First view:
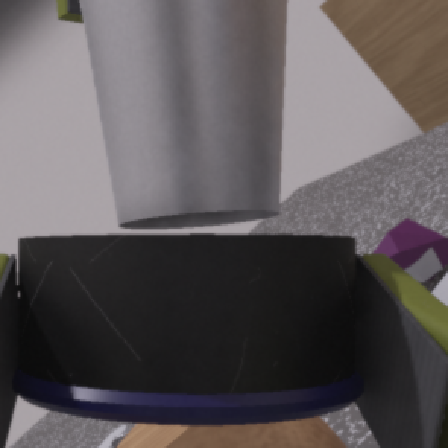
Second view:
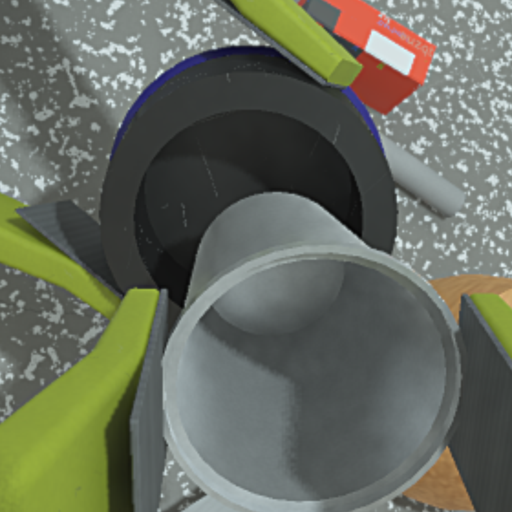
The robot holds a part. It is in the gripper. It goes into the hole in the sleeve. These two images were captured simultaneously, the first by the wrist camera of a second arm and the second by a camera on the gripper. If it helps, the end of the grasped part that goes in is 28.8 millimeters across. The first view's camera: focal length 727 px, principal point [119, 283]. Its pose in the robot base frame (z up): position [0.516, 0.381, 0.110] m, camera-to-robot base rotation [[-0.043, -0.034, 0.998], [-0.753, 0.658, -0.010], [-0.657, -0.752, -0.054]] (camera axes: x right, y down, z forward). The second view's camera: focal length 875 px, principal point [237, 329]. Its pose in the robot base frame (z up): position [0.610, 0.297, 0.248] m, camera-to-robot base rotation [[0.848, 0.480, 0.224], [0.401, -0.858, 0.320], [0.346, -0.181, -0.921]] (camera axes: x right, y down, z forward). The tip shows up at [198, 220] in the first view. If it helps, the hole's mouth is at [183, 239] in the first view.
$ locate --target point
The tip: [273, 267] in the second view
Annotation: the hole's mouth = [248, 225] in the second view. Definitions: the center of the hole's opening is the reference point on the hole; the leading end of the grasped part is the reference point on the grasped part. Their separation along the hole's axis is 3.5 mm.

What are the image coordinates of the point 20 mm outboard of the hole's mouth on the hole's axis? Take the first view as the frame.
[184, 120]

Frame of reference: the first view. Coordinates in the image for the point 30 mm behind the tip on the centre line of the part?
[186, 54]

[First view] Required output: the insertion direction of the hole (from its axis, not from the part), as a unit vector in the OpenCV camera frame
[0.00, 1.00, 0.03]

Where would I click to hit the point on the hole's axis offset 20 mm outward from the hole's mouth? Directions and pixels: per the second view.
[249, 263]

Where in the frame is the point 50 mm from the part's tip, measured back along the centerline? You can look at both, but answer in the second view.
[313, 392]

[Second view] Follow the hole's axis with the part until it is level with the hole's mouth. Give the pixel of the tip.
[272, 261]

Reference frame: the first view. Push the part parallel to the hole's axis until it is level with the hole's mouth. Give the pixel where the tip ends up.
[198, 240]

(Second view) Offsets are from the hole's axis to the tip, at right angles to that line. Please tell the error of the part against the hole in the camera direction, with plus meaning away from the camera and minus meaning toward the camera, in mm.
+7.4 mm

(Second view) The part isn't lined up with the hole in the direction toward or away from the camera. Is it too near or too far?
Too far

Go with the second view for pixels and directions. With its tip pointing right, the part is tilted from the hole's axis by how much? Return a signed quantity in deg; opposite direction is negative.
-4

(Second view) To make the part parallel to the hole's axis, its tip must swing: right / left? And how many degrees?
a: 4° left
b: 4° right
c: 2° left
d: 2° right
b

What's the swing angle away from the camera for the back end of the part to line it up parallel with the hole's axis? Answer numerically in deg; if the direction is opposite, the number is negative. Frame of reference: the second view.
+1
